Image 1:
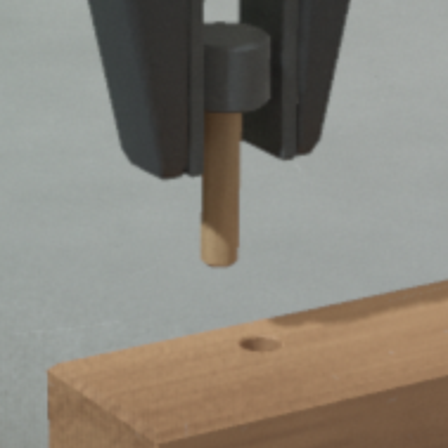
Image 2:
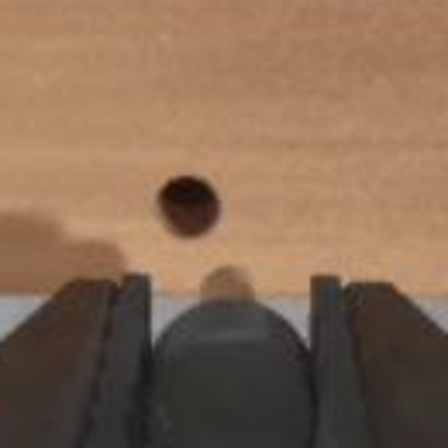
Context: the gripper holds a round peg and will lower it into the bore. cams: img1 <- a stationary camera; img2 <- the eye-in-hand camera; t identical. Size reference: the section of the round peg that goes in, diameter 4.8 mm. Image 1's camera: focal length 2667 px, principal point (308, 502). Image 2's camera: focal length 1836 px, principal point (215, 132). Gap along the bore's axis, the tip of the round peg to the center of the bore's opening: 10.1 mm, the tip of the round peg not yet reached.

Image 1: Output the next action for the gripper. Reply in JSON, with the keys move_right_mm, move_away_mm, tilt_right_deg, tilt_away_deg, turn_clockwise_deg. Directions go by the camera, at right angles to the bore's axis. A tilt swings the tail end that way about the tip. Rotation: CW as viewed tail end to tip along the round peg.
{"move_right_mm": 5.3, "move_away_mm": -1.7, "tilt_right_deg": -1, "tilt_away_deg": 2, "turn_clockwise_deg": 0}
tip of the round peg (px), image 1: (219, 262)
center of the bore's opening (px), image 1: (261, 343)
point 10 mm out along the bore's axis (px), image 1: (262, 268)
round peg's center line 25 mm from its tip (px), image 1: (222, 69)
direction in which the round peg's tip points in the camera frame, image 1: [-0.03, 0.89, 0.45]
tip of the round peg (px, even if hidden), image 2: (228, 293)
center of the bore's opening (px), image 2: (186, 208)
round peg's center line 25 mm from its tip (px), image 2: (229, 396)
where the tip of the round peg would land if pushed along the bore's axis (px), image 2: (229, 258)
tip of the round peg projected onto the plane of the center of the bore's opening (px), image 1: (219, 338)
